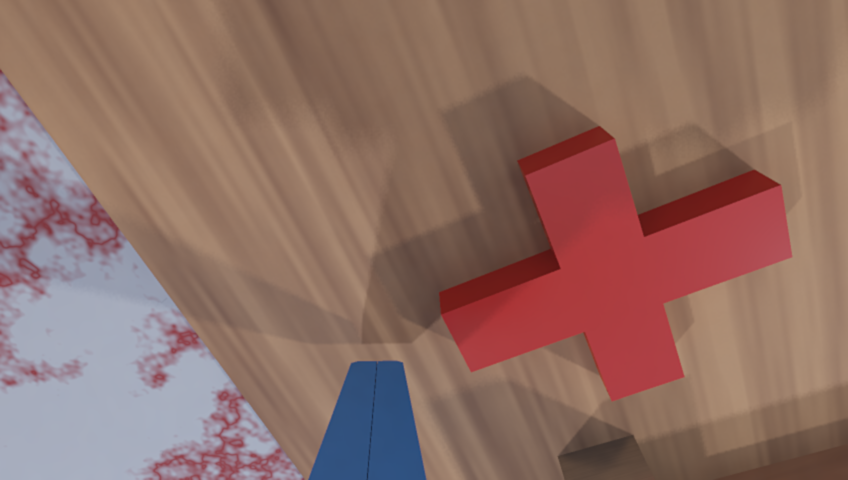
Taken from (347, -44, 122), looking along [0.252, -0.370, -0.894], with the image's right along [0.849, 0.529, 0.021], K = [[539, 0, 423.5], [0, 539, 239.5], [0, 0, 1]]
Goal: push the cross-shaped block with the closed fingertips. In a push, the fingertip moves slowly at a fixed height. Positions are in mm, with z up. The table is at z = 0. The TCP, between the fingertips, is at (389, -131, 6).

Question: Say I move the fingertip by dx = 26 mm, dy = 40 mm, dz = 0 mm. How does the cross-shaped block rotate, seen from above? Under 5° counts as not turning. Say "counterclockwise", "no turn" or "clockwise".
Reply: no turn

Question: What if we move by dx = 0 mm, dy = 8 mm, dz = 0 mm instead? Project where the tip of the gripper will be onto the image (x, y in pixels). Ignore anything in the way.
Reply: (393, 345)

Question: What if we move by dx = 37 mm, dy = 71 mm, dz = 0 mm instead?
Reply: (658, 227)

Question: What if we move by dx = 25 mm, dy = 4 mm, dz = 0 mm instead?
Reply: (462, 393)
